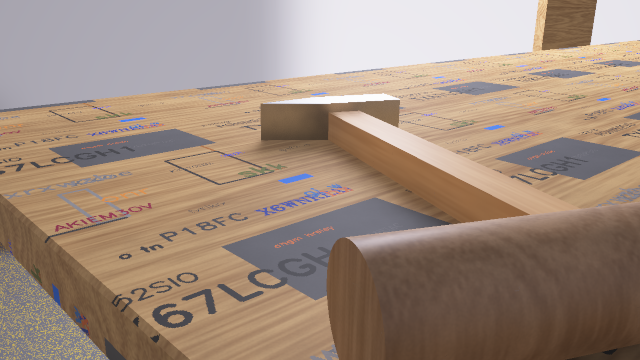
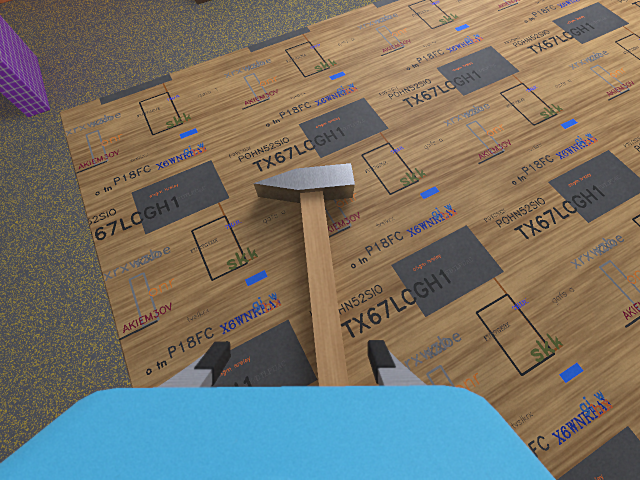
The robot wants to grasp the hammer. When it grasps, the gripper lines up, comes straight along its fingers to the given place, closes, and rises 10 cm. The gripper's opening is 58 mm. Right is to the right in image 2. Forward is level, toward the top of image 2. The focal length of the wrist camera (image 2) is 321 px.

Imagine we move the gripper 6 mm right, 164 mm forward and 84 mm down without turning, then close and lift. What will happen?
The fingers miss it, and close on air.
